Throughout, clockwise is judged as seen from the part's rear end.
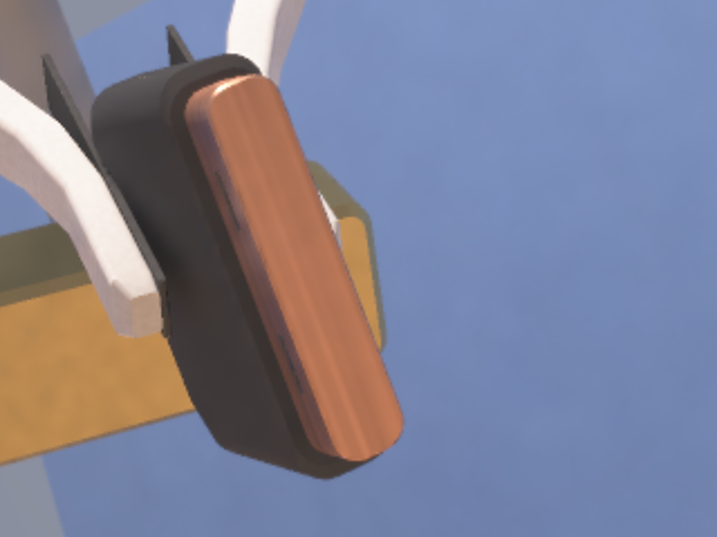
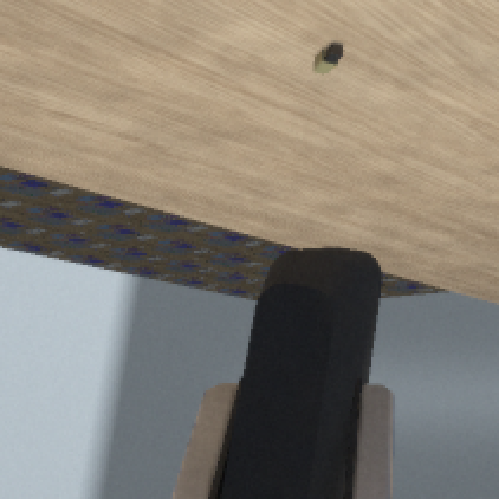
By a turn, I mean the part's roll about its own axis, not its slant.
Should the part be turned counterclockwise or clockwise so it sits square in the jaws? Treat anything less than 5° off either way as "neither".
counterclockwise
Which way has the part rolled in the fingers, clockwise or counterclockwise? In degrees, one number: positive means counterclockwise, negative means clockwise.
-7.9
